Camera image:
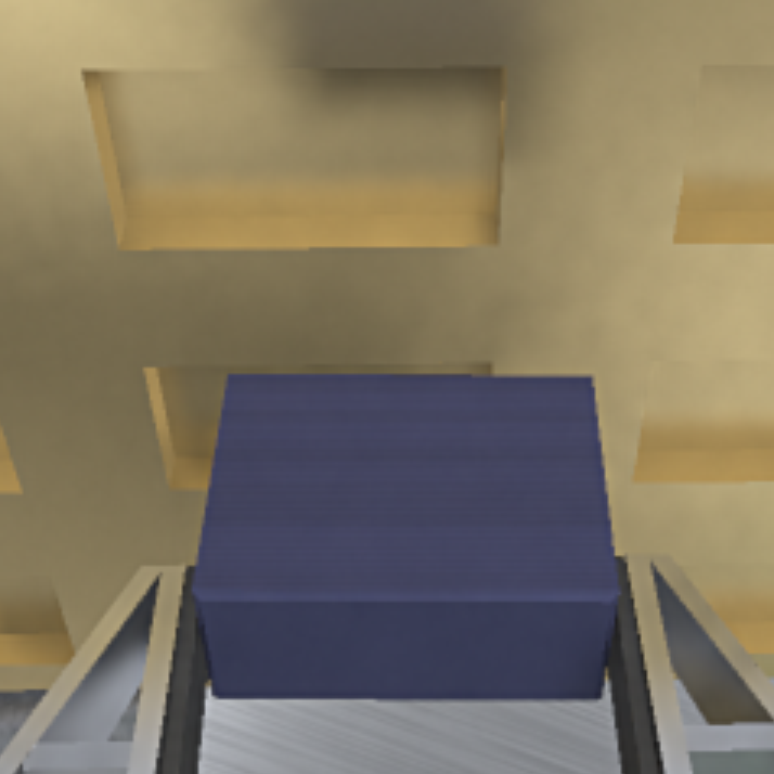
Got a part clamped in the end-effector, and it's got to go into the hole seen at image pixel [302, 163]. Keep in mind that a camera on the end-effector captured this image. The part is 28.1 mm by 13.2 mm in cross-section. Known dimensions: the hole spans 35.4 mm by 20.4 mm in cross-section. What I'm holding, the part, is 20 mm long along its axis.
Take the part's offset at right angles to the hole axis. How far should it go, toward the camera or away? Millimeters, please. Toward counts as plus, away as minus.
+8.9 mm

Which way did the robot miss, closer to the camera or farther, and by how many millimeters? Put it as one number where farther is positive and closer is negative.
+8.9 mm

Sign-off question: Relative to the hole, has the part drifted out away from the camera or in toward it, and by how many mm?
Out away from the camera, 8.9 mm

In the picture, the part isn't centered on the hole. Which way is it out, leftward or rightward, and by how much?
Rightward, 9.9 mm

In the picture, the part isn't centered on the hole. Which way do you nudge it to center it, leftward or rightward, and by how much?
Leftward, 9.9 mm

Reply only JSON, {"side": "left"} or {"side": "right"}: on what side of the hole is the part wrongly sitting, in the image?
{"side": "right"}

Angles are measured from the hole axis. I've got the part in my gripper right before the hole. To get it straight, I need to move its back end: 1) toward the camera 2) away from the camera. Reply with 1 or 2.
2

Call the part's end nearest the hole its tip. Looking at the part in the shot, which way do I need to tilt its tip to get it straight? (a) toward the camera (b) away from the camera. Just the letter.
a

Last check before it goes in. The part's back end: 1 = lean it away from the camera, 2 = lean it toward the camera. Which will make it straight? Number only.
1
